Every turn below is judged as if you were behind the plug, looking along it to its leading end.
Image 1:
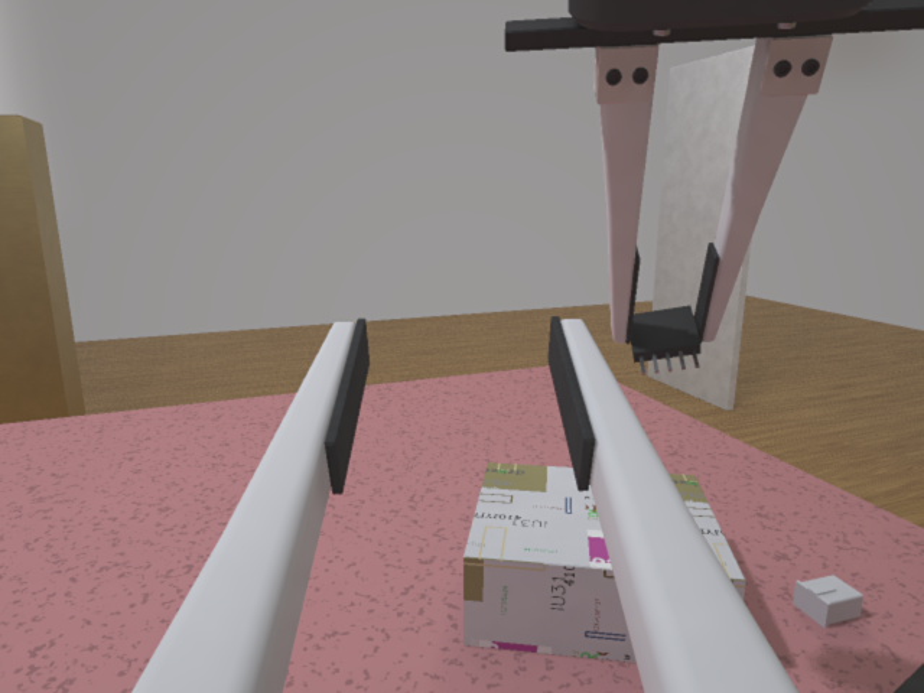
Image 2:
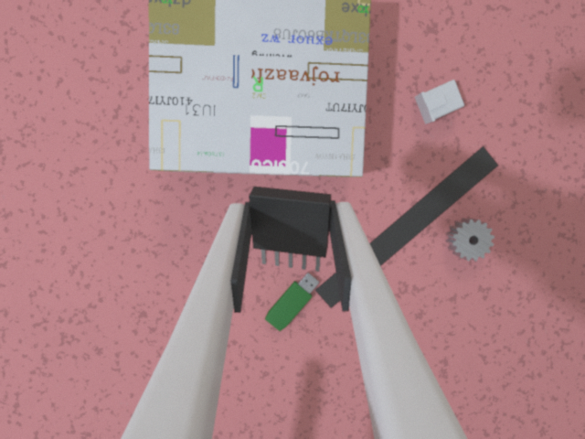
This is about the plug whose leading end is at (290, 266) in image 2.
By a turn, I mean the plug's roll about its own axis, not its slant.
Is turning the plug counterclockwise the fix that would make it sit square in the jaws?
Yes
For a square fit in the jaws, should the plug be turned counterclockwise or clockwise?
Counterclockwise
